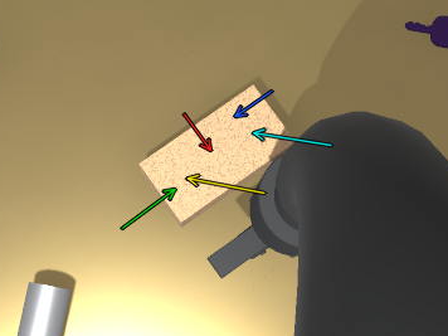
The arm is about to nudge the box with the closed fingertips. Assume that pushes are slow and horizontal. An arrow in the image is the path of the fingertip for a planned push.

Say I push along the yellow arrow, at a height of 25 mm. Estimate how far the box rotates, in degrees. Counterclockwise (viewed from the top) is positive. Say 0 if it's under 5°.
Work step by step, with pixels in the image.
The push goes from [264, 193] to [187, 178].
In the image, it goes mostly left.
The center of mass is at [216, 157].
The push's line passes below the center of mass.
Pushing left, below the center of mass, turns it clockwise.
Answer: -23
